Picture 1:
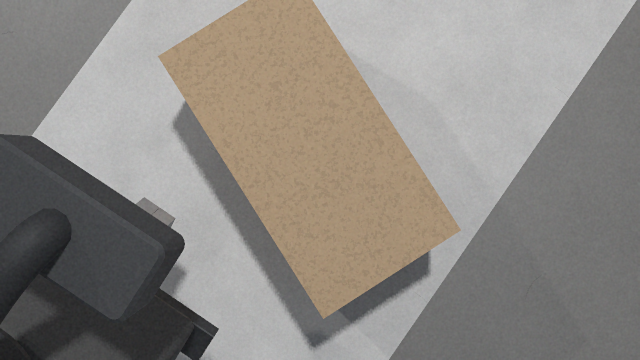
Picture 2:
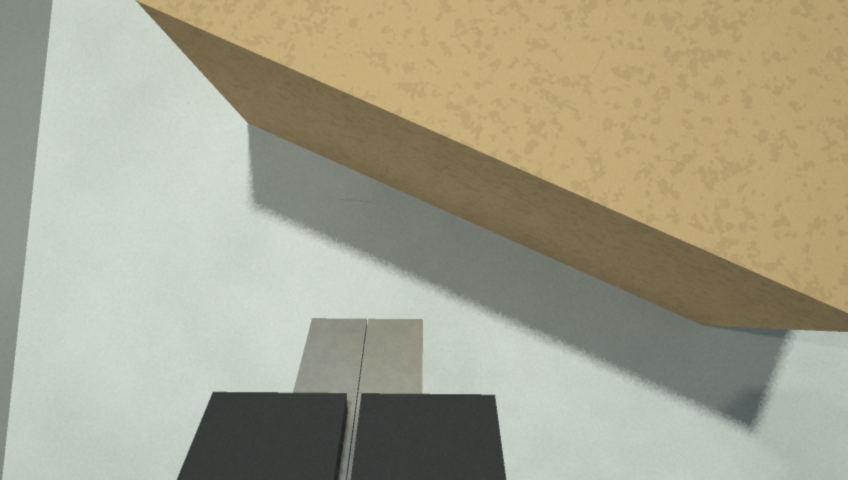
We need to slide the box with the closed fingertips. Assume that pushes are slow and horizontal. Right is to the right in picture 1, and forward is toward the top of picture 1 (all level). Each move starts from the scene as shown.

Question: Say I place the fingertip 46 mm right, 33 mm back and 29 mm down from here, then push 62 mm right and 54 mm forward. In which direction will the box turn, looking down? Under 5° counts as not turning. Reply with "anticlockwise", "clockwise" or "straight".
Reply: anticlockwise

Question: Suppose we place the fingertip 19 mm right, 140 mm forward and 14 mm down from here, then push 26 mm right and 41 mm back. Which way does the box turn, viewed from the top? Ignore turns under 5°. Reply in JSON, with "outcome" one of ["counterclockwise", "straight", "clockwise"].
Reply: {"outcome": "straight"}
